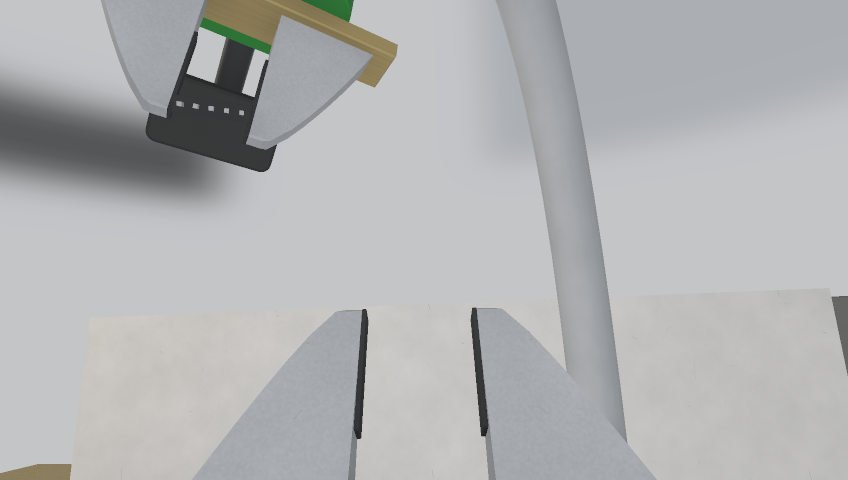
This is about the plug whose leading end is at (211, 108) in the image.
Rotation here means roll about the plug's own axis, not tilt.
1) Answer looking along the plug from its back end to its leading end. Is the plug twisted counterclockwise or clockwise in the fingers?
Clockwise
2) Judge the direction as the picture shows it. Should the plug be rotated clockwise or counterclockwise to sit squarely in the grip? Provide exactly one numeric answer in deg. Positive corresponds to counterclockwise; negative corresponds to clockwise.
-12
